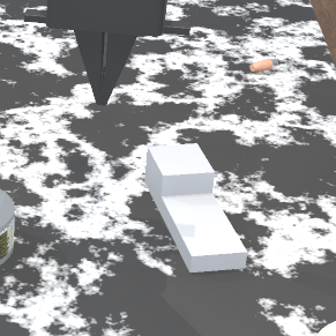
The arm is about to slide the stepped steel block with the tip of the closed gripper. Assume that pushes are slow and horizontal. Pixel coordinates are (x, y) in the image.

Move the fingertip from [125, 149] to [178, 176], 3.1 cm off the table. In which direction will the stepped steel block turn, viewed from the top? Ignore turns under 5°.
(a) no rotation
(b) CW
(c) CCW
b
